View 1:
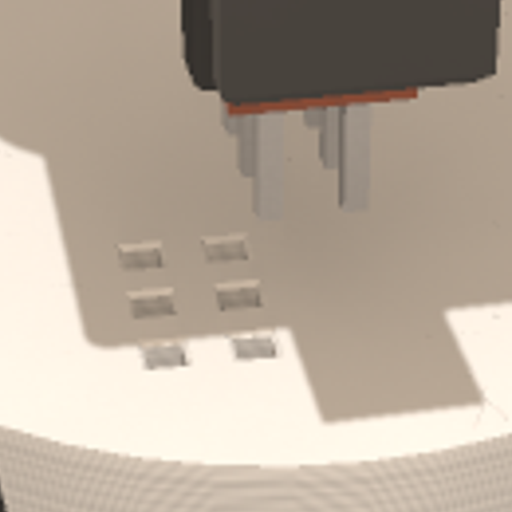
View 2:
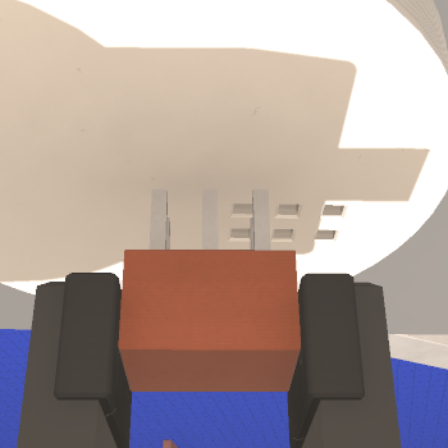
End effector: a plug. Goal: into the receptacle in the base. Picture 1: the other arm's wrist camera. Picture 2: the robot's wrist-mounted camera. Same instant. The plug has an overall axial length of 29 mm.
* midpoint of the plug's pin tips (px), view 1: (293, 166)
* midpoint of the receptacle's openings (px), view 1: (197, 298)
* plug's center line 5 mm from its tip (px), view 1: (293, 120)
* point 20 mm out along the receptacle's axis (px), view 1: (192, 104)
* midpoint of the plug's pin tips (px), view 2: (210, 208)
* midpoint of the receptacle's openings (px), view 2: (285, 223)
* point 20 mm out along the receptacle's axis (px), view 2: (290, 323)
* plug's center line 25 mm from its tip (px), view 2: (209, 347)
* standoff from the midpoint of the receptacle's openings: 4.7 mm
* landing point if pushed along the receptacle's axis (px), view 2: (210, 184)
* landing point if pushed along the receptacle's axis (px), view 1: (293, 207)
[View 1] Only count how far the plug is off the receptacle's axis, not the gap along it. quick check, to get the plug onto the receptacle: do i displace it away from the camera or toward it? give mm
toward the camera, 15.7 mm
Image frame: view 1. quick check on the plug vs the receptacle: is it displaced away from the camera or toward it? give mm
away from the camera, 15.7 mm
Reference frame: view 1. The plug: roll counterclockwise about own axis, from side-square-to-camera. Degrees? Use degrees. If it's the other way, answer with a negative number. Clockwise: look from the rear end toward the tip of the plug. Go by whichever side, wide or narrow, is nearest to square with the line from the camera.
12
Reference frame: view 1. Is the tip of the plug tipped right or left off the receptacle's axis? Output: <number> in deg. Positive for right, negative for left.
0
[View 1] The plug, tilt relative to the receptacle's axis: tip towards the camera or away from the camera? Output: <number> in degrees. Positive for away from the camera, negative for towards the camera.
0
